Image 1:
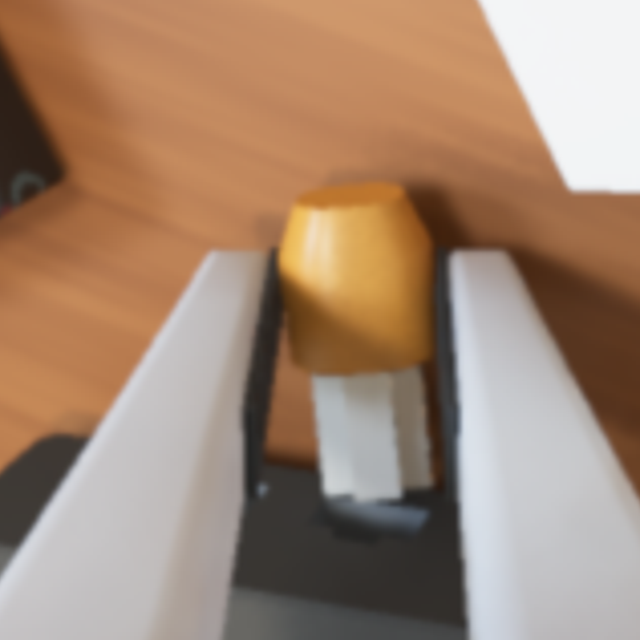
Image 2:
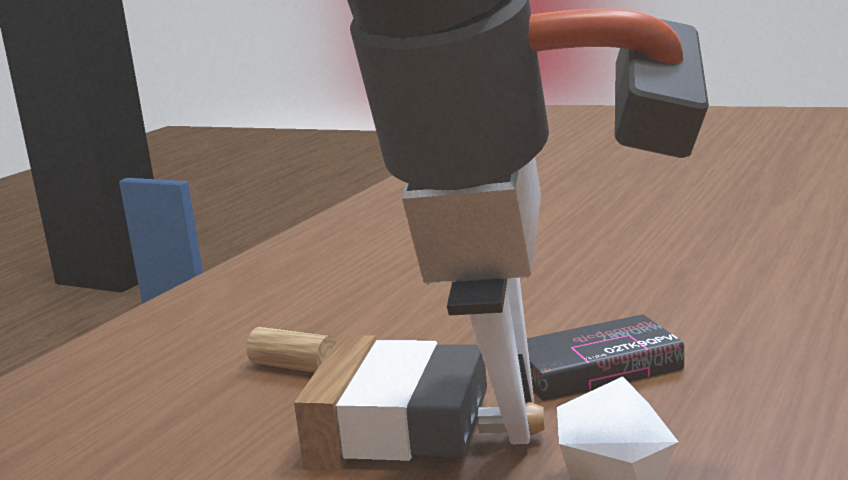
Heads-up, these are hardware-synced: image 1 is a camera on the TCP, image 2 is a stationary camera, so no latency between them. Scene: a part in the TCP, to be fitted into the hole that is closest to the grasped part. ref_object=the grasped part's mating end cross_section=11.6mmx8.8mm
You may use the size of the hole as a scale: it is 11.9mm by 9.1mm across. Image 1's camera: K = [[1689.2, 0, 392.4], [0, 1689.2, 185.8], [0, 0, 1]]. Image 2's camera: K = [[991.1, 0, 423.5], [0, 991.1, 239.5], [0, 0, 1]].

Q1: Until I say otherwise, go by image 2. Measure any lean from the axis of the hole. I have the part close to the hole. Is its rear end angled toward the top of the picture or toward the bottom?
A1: Top
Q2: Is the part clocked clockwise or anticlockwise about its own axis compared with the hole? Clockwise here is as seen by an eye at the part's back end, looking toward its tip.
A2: Anticlockwise
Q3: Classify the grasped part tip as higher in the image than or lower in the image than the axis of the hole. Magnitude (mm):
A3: Lower, 3.6 mm
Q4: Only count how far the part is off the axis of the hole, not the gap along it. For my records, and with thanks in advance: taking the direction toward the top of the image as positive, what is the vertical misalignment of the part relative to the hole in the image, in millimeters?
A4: -3.6 mm
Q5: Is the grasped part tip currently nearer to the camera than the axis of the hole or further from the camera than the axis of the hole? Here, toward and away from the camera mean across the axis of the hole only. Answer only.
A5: Further
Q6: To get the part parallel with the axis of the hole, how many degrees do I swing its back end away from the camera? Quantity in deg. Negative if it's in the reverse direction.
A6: -6
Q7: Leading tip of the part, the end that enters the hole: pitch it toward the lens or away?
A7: Away
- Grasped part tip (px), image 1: (378, 479)
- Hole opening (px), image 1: (367, 517)
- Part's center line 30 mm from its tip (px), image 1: (351, 222)
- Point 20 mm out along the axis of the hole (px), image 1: (370, 348)
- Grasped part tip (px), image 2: (478, 420)
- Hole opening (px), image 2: (473, 412)
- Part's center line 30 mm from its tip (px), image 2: (538, 418)
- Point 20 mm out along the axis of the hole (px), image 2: (512, 413)
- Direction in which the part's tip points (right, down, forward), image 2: [-0.99, 0.05, 0.12]
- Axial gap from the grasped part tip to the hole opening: 2.6 mm
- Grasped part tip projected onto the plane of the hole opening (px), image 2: (473, 420)
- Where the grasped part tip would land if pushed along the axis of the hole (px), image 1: (378, 500)
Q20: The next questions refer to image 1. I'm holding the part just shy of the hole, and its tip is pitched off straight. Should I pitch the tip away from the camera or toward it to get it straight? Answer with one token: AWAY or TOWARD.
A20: AWAY
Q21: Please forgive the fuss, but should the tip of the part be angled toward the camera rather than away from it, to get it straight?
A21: No
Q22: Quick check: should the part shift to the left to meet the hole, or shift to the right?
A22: It should shift to the left.
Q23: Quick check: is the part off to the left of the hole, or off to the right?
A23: It's off to the right.
